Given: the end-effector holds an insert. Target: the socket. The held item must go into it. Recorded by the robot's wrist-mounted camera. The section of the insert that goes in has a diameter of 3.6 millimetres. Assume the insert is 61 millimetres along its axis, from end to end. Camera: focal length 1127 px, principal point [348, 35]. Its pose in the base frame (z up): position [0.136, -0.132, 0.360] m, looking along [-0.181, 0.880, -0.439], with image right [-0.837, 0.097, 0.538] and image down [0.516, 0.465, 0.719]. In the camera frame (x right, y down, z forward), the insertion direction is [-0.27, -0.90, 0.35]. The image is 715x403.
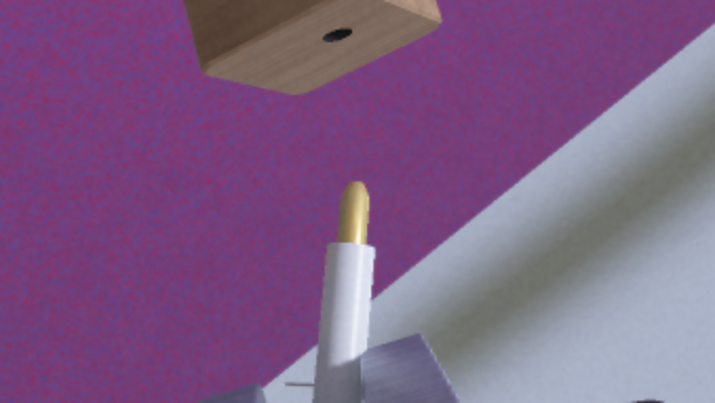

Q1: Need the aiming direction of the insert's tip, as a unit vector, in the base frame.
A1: [-0.62, -0.12, -0.78]

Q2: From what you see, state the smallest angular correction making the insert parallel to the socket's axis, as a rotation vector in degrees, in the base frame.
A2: [1, -21, 3]

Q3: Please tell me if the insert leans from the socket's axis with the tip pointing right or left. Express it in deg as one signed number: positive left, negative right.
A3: -21

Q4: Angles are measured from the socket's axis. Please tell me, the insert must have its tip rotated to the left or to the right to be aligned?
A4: To the left.
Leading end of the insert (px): [356, 183]
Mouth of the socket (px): [337, 35]
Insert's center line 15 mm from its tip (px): [345, 306]
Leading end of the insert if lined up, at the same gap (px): [379, 176]
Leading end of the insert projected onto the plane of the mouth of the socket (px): [315, 41]
